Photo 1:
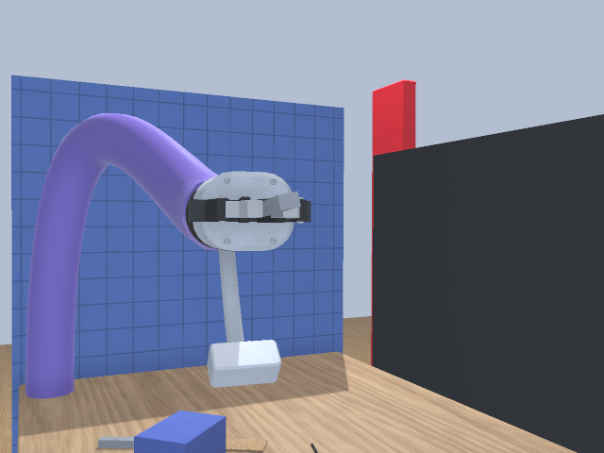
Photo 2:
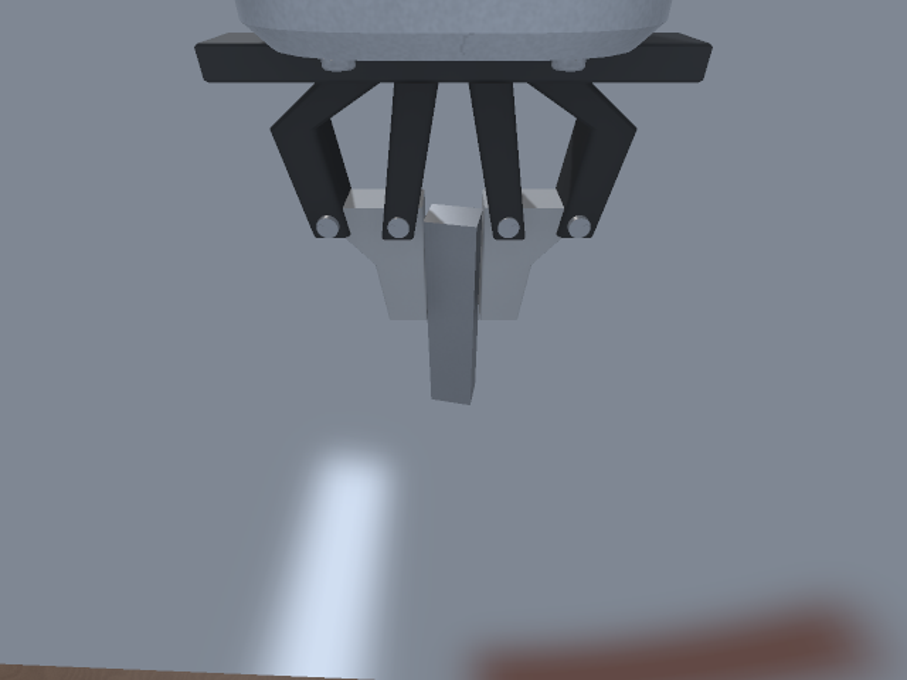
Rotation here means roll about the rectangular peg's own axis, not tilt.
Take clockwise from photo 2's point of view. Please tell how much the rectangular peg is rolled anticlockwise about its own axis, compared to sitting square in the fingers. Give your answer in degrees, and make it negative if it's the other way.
-12
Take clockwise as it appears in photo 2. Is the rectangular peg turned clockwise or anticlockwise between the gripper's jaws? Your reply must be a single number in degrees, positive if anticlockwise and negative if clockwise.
-12
